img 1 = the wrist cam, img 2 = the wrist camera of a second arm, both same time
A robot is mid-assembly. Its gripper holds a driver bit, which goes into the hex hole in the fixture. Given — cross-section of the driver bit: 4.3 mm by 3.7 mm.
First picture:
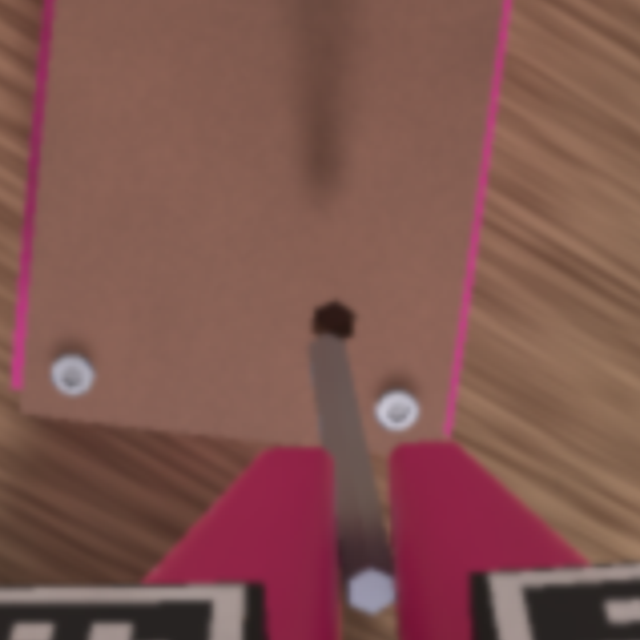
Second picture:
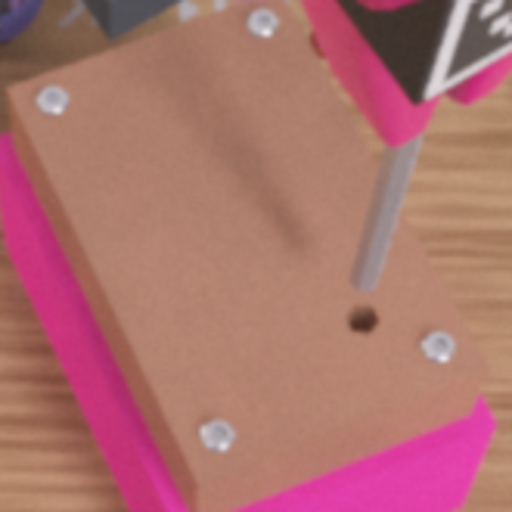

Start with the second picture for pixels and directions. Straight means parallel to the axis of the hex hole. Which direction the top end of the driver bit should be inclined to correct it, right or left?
It should be inclined to the left.

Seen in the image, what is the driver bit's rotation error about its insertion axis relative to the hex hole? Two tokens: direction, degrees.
anticlockwise 9

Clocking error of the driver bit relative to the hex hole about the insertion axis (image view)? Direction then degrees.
CCW 9 deg

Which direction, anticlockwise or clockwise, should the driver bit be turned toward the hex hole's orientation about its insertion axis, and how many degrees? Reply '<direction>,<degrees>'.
clockwise,9

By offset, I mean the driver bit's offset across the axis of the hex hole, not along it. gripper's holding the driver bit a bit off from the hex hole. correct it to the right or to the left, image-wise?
to the right
